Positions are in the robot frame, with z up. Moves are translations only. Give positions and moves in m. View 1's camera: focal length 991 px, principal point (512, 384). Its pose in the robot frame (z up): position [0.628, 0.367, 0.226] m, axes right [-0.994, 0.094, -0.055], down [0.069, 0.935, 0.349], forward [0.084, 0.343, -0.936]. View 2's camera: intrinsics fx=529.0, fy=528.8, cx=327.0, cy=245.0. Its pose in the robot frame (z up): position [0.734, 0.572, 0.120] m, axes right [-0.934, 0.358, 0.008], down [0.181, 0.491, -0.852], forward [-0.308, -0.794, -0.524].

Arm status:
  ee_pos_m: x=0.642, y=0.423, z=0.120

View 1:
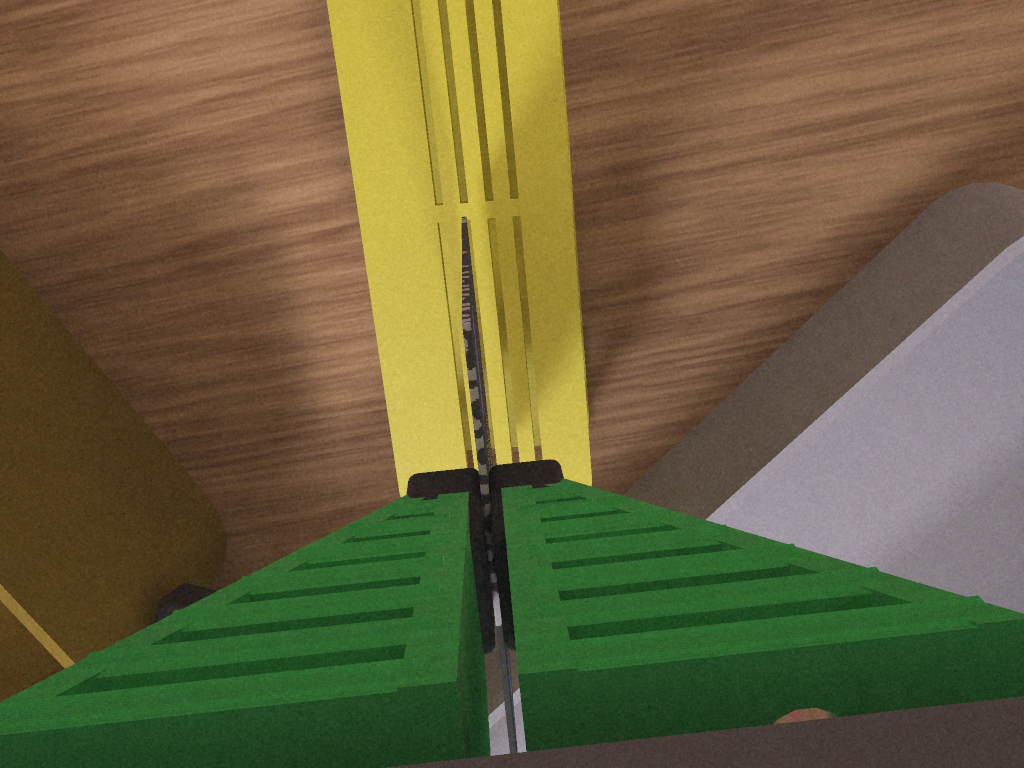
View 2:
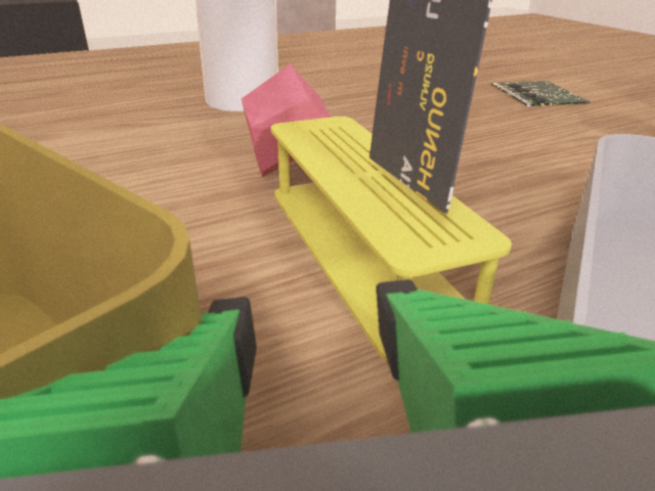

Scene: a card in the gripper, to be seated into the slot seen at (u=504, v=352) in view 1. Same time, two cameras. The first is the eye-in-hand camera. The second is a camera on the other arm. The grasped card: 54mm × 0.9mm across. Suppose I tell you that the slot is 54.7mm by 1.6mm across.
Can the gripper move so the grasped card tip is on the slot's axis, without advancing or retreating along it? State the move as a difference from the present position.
x=-0.004, y=0.002, z=0.000
